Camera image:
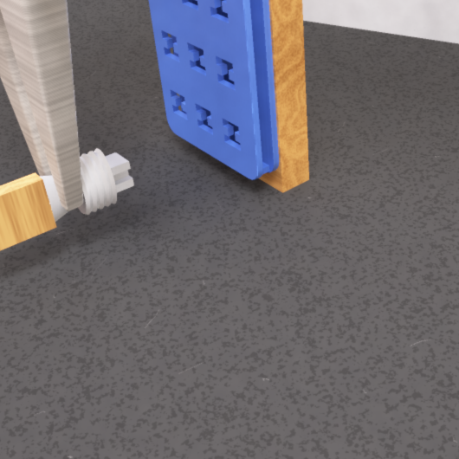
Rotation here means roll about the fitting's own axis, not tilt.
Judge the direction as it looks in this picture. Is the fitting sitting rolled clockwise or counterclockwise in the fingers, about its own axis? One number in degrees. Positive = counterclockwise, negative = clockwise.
3.2
